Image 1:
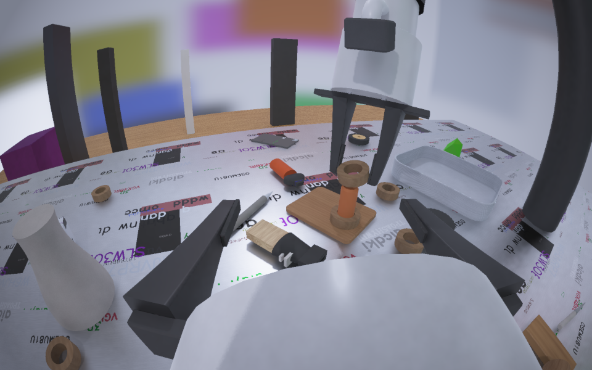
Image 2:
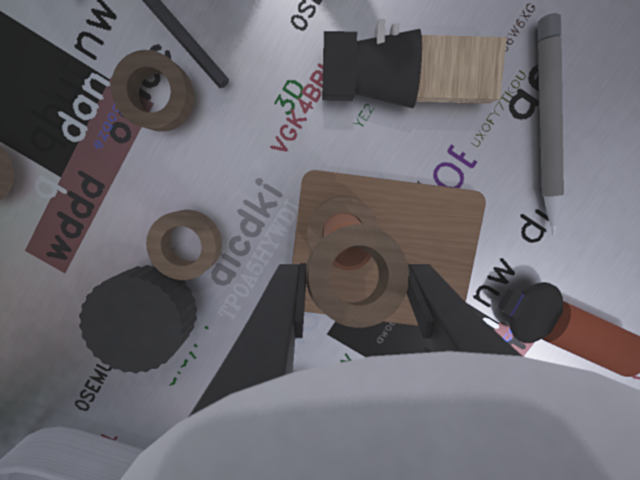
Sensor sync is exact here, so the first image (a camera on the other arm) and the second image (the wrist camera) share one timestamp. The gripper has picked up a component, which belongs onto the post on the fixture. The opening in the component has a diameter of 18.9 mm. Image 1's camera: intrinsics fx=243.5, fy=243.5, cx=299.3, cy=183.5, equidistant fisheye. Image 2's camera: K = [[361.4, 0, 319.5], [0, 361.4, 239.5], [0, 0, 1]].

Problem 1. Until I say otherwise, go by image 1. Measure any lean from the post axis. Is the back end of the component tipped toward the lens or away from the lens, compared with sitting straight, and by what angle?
Toward the lens, 11°
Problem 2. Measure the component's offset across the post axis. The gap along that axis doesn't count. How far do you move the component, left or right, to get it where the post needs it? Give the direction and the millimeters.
2.1 mm left
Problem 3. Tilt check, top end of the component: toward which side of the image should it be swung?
Right
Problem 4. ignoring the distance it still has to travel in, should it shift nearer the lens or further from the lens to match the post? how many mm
nearer the lens, 8.0 mm
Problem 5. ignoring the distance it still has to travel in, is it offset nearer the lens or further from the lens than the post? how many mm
further from the lens, 8.0 mm
